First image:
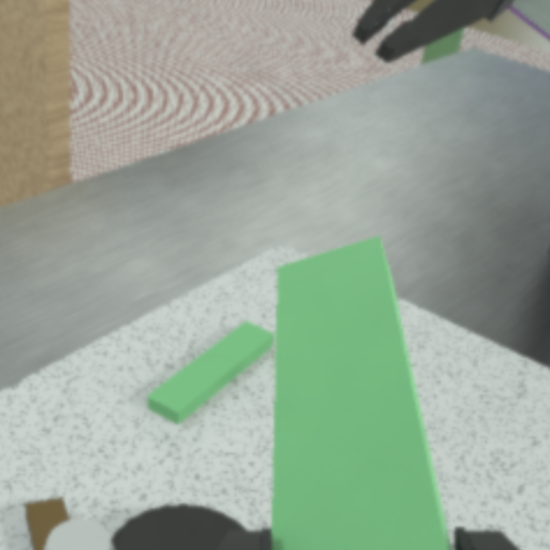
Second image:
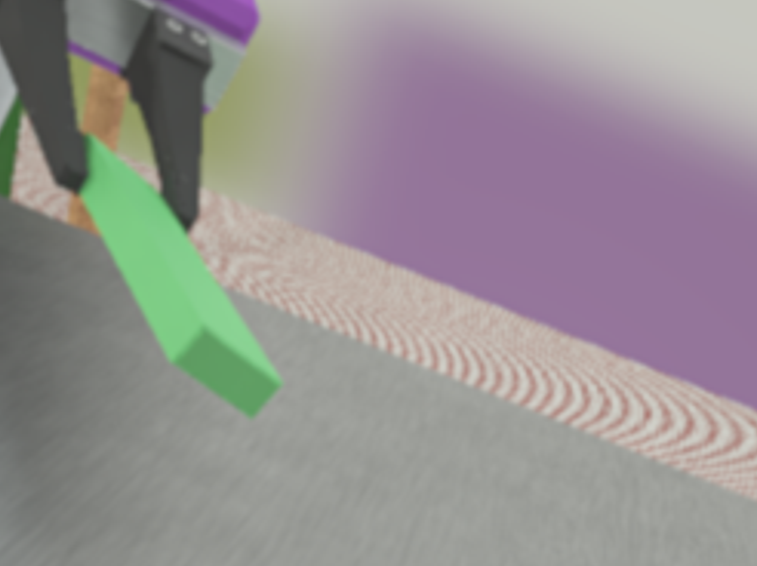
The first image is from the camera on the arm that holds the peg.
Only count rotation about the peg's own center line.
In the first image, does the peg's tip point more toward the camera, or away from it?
Away
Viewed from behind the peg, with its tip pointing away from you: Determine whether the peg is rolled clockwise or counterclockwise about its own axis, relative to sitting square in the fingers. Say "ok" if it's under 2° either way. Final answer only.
Counterclockwise
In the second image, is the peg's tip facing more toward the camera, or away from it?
Toward
